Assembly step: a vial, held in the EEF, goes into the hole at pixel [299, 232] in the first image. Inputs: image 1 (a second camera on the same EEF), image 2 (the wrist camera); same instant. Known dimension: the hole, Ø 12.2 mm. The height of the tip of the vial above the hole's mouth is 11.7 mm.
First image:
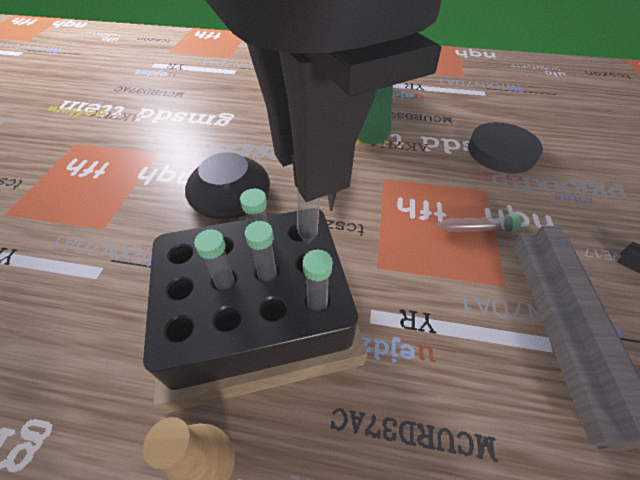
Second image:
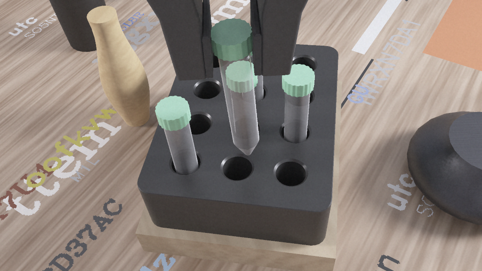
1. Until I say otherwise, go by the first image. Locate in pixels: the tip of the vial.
[307, 241]
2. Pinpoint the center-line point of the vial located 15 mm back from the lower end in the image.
[308, 223]
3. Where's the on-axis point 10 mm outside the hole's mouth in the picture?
[298, 220]
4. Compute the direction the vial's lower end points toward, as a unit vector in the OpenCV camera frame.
[-0.04, 0.61, 0.79]
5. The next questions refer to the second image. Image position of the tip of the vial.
[248, 152]
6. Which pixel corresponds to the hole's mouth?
[290, 172]
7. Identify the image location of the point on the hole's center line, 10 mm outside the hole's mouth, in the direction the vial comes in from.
[291, 157]
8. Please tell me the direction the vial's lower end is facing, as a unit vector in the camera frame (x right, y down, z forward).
[0.10, 0.61, 0.78]
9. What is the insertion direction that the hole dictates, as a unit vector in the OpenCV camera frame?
[0.06, 0.63, 0.77]
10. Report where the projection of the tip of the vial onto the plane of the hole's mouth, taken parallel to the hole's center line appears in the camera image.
[249, 170]
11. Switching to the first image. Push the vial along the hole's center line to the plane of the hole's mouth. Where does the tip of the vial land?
[307, 255]
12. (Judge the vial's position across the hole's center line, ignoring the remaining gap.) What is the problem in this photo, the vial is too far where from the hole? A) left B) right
B
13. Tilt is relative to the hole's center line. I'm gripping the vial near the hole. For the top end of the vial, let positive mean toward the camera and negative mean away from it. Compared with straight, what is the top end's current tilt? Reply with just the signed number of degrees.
2
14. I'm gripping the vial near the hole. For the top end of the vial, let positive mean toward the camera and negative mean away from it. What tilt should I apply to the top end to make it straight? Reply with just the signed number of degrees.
-2
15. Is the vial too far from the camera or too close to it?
Too close to the camera, by 16 mm.
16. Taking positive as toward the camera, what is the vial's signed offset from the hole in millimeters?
+16 mm
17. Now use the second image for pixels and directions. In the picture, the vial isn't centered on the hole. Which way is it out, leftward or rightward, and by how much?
Leftward, 17 mm
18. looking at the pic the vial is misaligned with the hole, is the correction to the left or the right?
to the right
